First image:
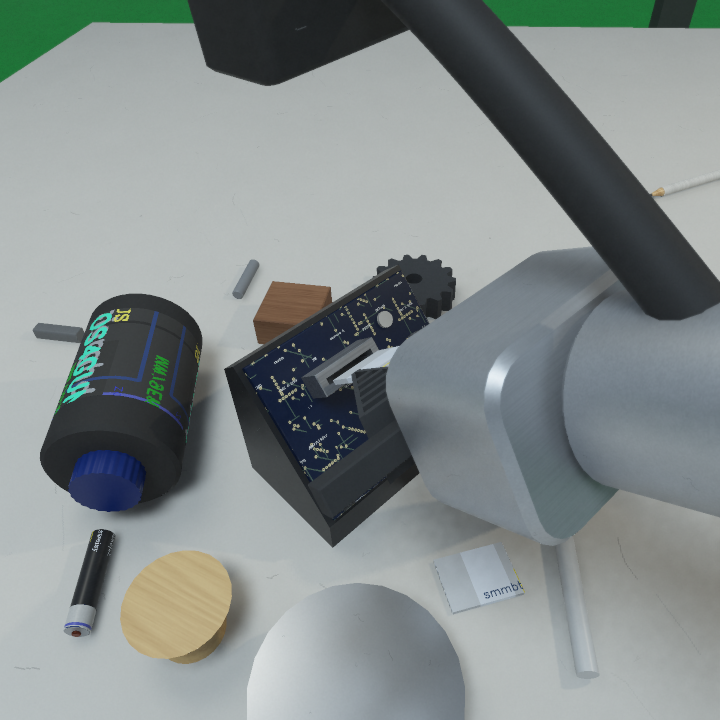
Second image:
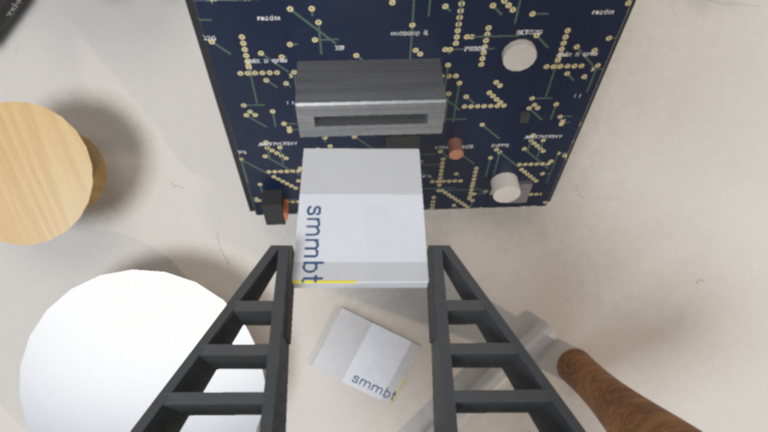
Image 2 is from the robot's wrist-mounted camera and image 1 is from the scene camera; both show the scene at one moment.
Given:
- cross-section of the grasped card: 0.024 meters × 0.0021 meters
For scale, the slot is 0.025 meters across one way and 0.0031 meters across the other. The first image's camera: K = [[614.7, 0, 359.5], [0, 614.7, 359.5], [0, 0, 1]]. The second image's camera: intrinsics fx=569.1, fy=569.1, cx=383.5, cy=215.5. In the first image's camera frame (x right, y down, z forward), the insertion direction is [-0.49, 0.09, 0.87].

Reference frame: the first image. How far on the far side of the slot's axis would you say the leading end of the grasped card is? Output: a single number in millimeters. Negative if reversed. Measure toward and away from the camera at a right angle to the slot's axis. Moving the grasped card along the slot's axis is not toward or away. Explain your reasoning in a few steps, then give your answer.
The first image: leading end at (356, 367), slot at (350, 366)
The second image: leading end at (361, 151), slot at (371, 120)
Let g be the gap along the axis, d the offset away from the first image's camera, and s the offset downward in the first image
s ≈ 0.9 mm
In the first image it looks 2.4 mm out along the axis: 0.48 g + 0.88 d = 2.4
In the second image it looks 6.4 mm out along the axis: 0.71 g + 0.29 d + 0.64 s = 6.4
Solving: g = 9.1 mm, d = -2.2 mm
Final answer: -2.2

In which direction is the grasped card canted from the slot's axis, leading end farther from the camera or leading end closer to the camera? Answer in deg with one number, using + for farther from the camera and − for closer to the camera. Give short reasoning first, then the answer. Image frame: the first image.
If it were straight, the grasped card would be seen about 29° from end-on
It's seen about 27° from end-on
Its tail end leans 29 - 27 = 2° closer to the camera, so its leading end points farther from the camera
Final answer: 2

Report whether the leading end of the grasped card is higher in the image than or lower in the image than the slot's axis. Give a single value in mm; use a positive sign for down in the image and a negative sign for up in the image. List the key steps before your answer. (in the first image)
Leading end at (356, 367), slot at (350, 366)
Gap along the axis ≈ 9.0 mm
Pushed straight in, it lands at (346, 369)
Its miss has a component of 2.1 px down in the image
Scale that way ≈ 2.4 px/mm
Offset = 2.1 / 2.4 = 0.9 mm
Final answer: 0.9
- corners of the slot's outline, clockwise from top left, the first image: (326, 378), (370, 348), (373, 354), (329, 385)
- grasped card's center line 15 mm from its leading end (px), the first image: (374, 364)
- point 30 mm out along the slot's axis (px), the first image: (388, 360)
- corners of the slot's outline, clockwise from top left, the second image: (313, 116), (428, 113), (427, 123), (314, 126)
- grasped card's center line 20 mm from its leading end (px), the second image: (361, 229)
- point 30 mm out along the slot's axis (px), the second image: (377, 234)
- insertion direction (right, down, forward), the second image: [-0.05, -0.82, 0.57]
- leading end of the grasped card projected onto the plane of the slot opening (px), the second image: (360, 120)
